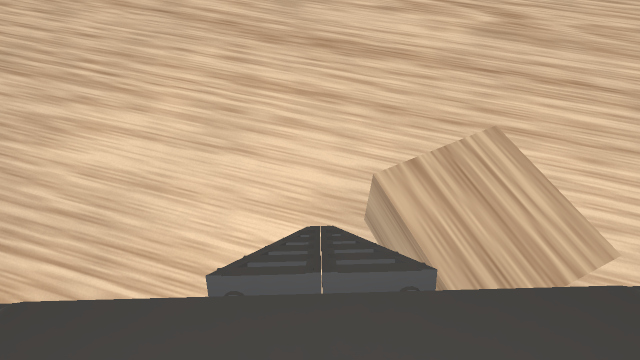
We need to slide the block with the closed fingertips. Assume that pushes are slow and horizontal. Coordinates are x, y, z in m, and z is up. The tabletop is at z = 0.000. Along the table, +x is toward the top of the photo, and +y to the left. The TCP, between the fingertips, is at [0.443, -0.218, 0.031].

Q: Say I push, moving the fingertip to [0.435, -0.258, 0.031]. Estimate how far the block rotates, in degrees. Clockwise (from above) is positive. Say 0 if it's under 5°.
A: -14
